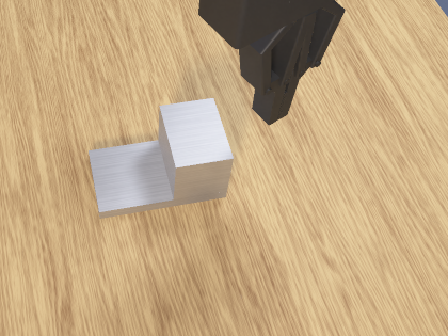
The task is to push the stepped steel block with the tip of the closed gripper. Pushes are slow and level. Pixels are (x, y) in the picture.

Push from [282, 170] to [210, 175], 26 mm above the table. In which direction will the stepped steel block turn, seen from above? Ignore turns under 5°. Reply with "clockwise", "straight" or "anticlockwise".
clockwise

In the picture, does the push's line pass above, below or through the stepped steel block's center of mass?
Below it

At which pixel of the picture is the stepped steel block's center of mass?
[180, 157]

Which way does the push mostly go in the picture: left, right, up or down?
left
